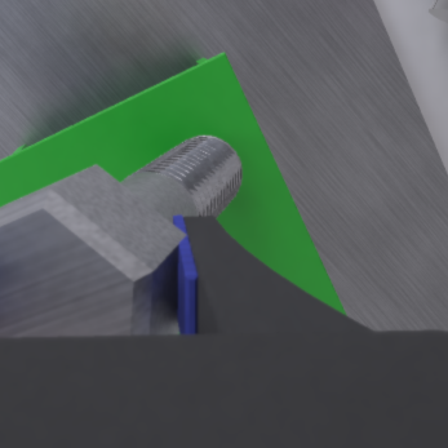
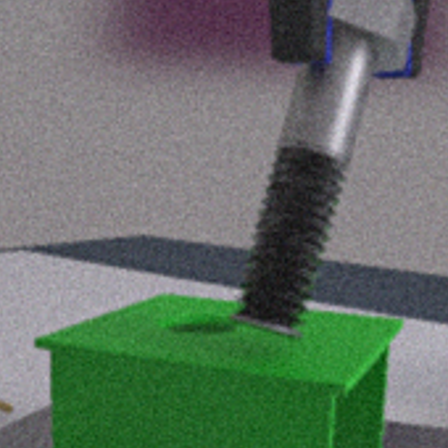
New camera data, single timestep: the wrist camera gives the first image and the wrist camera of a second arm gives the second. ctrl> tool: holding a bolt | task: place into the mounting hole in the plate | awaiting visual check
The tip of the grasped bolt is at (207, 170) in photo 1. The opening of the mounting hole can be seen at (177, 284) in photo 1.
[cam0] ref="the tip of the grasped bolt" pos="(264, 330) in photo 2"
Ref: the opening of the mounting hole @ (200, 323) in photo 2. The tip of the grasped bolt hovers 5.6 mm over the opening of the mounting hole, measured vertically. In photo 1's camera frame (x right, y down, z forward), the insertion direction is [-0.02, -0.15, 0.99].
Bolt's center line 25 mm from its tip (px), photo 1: (181, 193)
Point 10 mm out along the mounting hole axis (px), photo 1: (179, 298)
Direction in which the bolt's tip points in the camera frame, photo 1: [0.32, -0.16, 0.93]
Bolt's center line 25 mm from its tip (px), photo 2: (291, 234)
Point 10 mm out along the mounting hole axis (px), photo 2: (201, 289)
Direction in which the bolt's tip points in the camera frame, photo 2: [-0.27, 0.96, -0.11]
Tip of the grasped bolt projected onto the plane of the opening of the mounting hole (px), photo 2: (263, 351)
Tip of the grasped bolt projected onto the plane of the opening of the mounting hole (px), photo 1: (205, 166)
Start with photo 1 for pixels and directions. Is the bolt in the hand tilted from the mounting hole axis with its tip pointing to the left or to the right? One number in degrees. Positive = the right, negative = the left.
19
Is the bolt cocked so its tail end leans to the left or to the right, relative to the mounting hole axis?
Left
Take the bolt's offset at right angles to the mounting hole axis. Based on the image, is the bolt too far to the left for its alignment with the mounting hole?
No
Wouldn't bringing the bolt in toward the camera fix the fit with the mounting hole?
No
